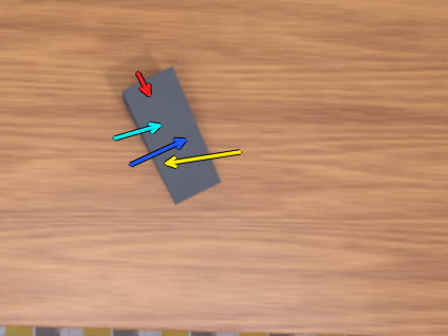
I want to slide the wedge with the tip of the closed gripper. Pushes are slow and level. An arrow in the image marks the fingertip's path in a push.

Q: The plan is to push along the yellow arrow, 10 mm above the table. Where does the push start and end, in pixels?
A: From (239, 152) to (166, 163)

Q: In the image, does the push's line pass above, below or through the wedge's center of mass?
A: Below it

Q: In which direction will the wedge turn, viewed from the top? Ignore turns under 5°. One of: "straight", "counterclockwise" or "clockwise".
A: clockwise
